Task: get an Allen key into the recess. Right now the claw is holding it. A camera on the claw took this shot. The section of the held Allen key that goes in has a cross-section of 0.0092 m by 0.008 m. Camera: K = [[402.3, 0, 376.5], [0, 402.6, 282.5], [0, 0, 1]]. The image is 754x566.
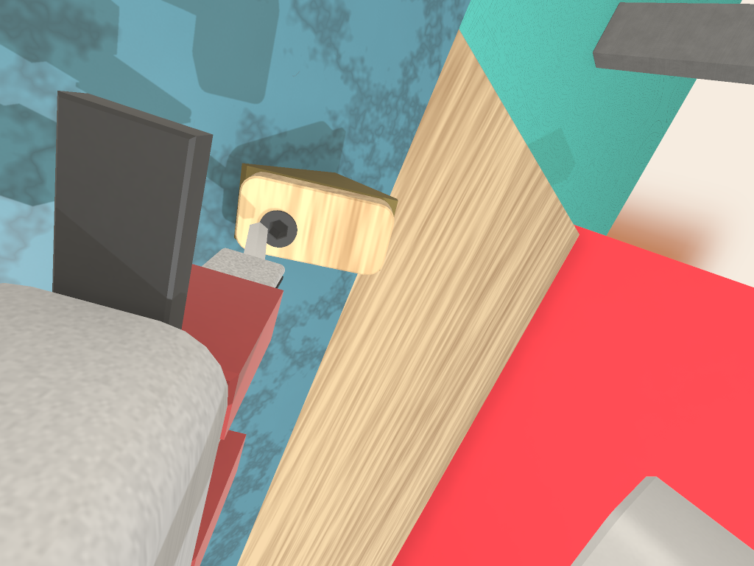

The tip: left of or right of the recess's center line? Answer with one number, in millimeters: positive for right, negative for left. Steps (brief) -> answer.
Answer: Tip at [257, 231], recess at [277, 229]
Gap along the axis ≈ 8.0 mm
Pushed straight in, it lands at [261, 226]
Its miss has a component of 15.6 px left
Scale that way ≈ 2.13 px/mm
Offset = 15.6 / 2.13 = 7.3 mm
Final answer: -7.3
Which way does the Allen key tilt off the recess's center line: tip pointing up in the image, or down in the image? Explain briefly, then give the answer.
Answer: Tip at [257, 231]
20 mm back along its center line: [255, 248]
If it were straight, that would be at [246, 244]
The difference has a component of 3.9 px down in the image
At about 2.35 px/mm, that's 3.9 / 2.35 = 1.7 mm
Its back end leans asin(1.7 / 20) = 5° that way, so its tip points up in the image
Final answer: Up
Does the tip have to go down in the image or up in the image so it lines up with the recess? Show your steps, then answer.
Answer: Tip at [257, 231], recess at [277, 229]
Gap along the axis ≈ 8.0 mm
Pushed straight in, it lands at [261, 226]
Its miss has a component of 3.5 px up in the image
Scale that way ≈ 2.07 px/mm
Offset = 3.5 / 2.07 = 1.7 mm
Final answer: Down
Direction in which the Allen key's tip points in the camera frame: [-0.20, -0.46, 0.86]
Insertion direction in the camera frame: [-0.05, -0.39, 0.92]
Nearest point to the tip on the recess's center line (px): [274, 234]
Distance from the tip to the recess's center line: 7.5 mm
